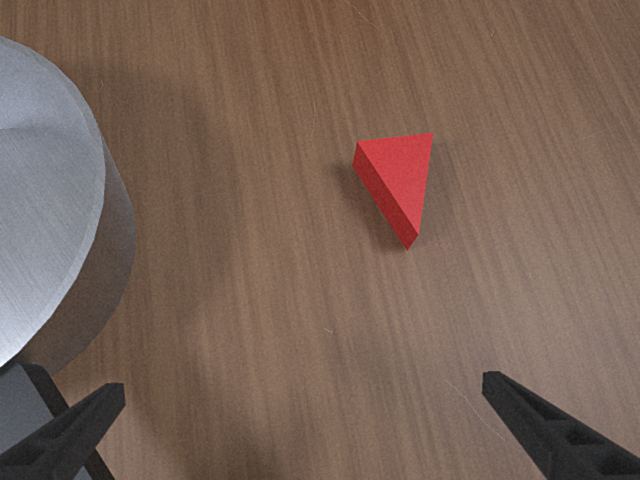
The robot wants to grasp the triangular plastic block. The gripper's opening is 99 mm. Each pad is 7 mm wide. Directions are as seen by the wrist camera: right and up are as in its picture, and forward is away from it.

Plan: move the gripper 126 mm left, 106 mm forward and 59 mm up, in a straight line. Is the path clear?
No.

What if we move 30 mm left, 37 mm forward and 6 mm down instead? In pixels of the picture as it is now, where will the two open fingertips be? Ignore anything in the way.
(85, 374) and (362, 366)

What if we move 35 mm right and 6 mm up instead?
(251, 370) and (604, 360)

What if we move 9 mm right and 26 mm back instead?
(116, 434) and (565, 419)

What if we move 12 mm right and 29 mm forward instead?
(196, 364) and (485, 356)

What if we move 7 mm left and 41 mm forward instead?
(156, 354) and (423, 347)

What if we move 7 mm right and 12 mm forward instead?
(166, 380) and (491, 370)

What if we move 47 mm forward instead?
(179, 352) and (437, 345)
